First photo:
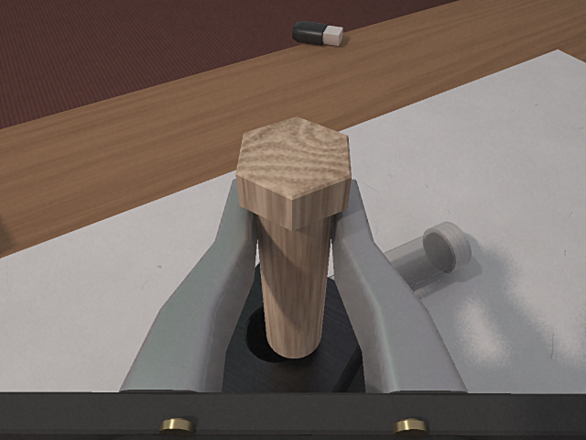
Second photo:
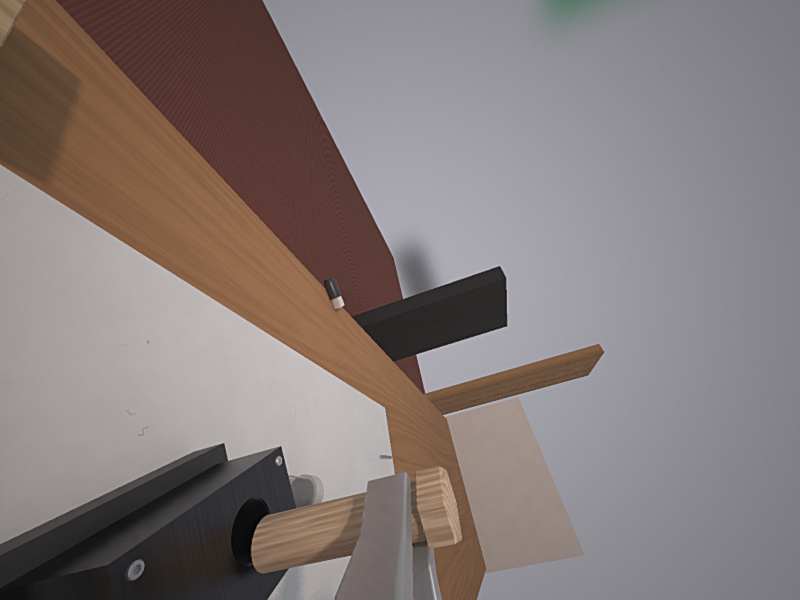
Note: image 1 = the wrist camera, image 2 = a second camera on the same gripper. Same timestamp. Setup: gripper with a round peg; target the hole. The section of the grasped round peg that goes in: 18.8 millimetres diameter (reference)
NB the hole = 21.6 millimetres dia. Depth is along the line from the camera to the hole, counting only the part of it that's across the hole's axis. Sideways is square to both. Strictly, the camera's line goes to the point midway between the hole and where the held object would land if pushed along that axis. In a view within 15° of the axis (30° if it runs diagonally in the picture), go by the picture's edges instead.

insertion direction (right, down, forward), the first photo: [0.00, 0.68, 0.73]
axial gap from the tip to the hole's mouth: 4.7 mm
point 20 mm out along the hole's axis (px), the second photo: (295, 519)
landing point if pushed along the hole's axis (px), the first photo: (294, 338)
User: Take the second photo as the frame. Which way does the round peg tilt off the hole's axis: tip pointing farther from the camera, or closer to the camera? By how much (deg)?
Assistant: closer, 0.3 deg
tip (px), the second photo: (267, 542)
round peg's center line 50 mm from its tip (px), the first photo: (294, 239)
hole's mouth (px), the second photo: (252, 529)
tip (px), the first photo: (294, 331)
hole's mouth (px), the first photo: (276, 331)
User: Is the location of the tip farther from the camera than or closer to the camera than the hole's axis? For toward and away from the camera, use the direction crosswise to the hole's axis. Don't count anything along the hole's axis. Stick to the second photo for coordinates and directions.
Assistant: farther
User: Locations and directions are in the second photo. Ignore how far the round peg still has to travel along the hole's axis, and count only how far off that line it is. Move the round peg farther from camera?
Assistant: No
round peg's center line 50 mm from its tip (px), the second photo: (379, 517)
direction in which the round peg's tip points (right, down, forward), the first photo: [0.00, 0.68, 0.73]
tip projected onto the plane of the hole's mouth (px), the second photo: (257, 544)
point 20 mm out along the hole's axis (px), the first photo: (274, 301)
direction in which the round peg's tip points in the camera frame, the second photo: [-0.94, 0.31, 0.15]
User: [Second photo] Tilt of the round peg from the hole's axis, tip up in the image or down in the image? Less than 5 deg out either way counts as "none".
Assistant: none
